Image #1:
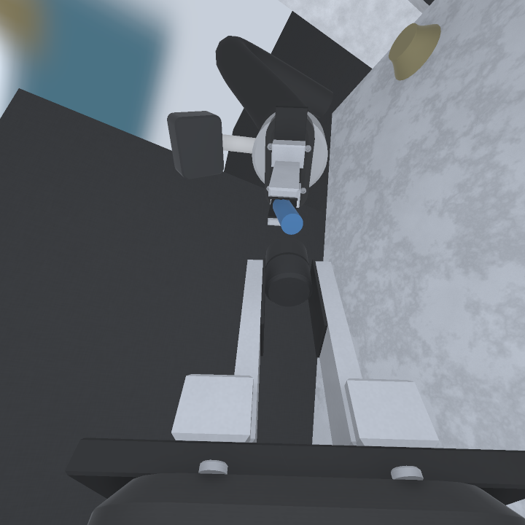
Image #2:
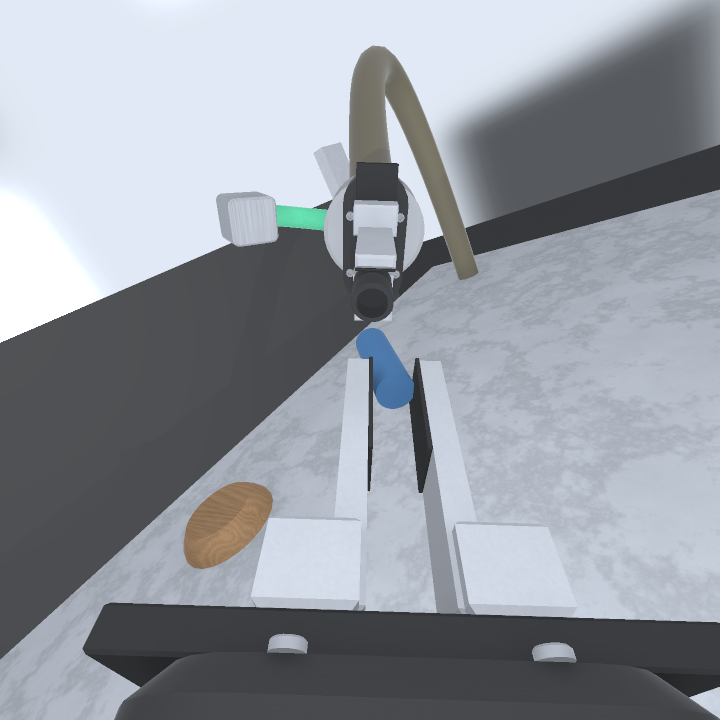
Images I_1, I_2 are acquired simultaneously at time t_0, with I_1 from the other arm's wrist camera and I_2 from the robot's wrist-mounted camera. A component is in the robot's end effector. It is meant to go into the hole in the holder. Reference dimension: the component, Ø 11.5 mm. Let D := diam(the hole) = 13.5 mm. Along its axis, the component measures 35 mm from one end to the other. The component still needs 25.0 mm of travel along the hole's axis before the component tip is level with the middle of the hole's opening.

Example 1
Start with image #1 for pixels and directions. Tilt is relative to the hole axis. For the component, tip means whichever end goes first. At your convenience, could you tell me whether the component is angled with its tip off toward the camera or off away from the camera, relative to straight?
Toward

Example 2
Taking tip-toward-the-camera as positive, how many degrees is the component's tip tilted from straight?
10 degrees

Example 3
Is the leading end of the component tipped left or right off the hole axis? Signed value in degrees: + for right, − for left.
9

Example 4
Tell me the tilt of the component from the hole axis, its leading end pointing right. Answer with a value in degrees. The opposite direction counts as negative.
9

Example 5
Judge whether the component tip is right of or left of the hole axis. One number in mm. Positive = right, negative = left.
4

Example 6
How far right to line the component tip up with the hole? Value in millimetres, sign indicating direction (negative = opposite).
-4
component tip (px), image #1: (292, 224)
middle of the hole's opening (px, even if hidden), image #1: (286, 253)
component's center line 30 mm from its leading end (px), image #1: (282, 207)
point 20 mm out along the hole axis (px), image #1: (284, 229)
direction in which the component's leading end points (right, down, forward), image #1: [0.10, 0.46, -0.88]
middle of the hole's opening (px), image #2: (372, 303)
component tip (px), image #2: (371, 342)
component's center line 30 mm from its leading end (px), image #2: (391, 383)
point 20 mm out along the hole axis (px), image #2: (372, 326)
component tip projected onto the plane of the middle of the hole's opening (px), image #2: (371, 312)
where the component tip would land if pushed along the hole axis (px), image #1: (295, 253)

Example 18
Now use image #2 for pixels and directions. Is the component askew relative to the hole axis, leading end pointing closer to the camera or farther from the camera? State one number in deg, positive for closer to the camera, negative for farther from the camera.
-7
